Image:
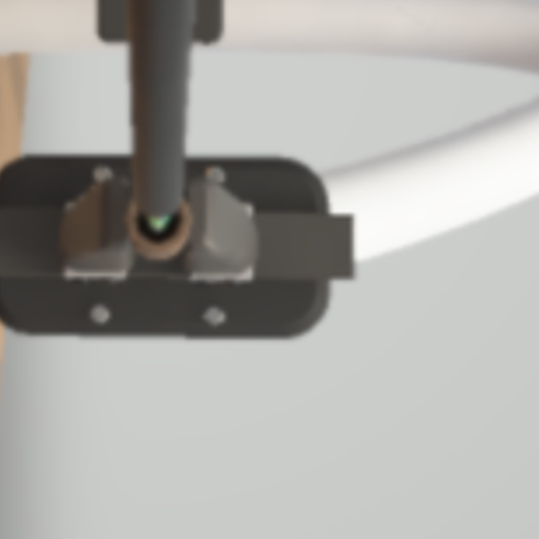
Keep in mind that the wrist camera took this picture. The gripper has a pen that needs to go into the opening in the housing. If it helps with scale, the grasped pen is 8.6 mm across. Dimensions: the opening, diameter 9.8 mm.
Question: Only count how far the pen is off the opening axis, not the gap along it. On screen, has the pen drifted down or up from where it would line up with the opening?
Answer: Down
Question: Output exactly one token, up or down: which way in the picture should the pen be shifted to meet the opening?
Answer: up
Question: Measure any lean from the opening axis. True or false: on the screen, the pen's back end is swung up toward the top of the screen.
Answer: True
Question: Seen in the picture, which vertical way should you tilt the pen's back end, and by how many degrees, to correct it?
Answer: Down, 12°
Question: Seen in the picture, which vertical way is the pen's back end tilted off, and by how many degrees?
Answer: Up, 12°
